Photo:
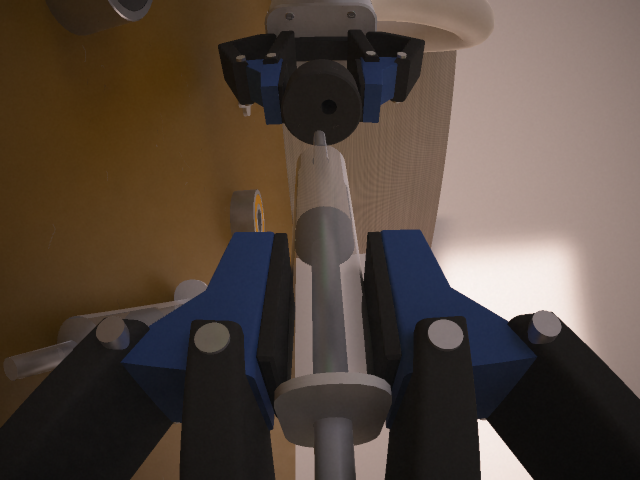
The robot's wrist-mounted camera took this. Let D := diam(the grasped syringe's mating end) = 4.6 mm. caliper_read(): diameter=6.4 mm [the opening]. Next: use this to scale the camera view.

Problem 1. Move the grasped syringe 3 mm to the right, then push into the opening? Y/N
Yes. It's already straight, so go ahead.
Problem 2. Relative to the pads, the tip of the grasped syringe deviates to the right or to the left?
Left
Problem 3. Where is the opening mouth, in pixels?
(328, 107)
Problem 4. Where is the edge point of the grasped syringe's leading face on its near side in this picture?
(319, 130)
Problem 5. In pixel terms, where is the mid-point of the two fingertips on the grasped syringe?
(327, 273)
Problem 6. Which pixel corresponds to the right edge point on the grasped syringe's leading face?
(325, 135)
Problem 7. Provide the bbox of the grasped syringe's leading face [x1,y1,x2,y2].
[313, 130, 324, 140]
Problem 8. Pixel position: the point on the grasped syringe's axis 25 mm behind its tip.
(321, 174)
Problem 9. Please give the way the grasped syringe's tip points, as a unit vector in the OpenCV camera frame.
[-0.03, -0.64, 0.76]
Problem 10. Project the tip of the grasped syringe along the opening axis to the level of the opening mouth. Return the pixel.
(319, 107)
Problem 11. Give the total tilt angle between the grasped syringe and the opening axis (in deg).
2°
